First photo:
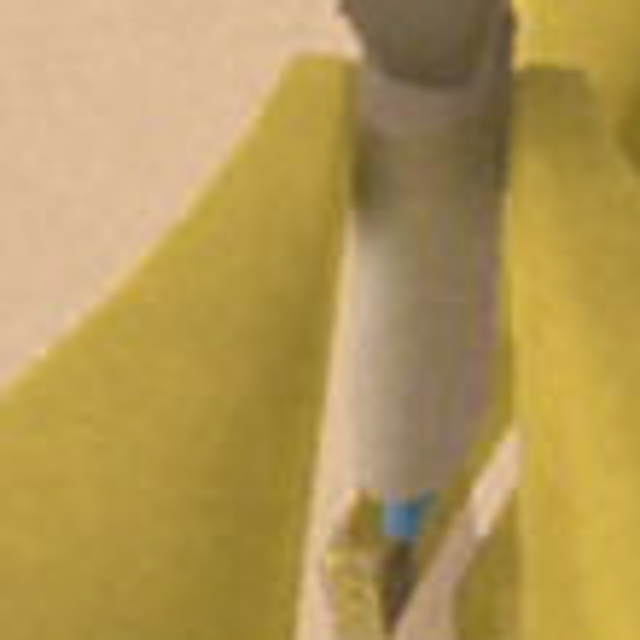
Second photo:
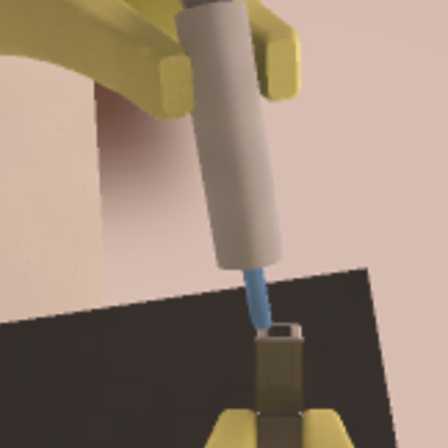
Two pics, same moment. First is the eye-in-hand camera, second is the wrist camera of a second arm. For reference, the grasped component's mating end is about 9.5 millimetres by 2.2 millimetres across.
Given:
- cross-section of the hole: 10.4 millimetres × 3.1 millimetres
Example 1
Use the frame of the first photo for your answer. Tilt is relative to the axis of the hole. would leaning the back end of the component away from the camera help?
yes

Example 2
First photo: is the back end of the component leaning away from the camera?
no

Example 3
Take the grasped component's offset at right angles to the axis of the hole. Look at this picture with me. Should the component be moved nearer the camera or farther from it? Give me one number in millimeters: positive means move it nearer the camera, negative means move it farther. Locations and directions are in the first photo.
-2 mm

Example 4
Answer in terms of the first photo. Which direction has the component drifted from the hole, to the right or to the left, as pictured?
It has drifted to the right.

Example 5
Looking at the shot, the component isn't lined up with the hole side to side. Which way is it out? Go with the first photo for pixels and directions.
Right

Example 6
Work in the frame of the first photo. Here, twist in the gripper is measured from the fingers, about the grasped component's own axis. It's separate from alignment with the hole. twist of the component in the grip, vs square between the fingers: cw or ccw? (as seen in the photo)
cw

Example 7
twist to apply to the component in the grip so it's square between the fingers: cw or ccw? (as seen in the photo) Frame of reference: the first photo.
ccw

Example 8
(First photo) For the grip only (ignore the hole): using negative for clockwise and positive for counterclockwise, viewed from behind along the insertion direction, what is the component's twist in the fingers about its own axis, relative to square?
-14°

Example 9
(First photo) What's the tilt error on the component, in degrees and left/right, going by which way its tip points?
9° left

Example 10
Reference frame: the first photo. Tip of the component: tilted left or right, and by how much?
Left by 9°

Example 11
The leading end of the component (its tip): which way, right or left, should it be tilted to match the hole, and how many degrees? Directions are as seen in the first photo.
Right, 9°

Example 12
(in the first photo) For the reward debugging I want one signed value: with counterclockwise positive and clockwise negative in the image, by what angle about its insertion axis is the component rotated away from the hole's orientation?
6°
